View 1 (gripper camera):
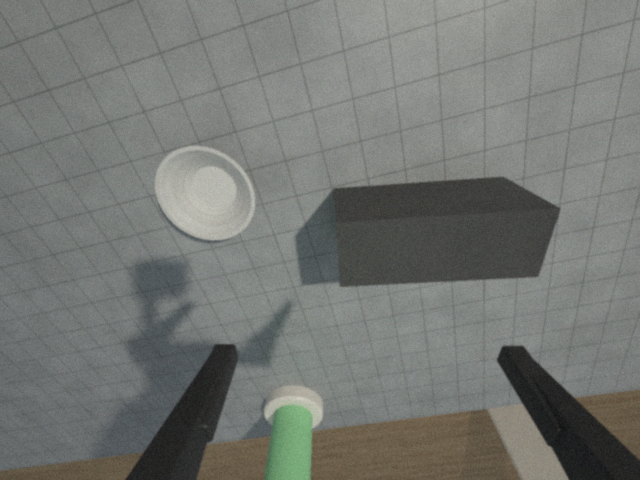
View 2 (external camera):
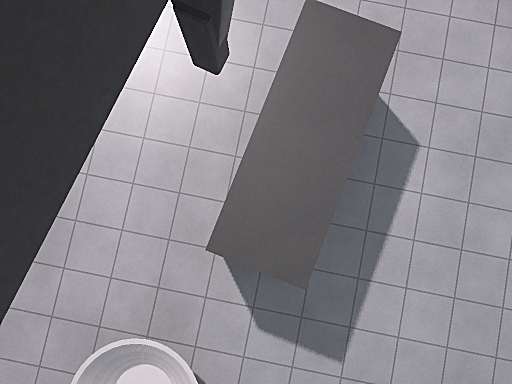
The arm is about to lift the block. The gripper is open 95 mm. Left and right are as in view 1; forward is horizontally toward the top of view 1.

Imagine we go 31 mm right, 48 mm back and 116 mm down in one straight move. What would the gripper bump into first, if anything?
Nothing
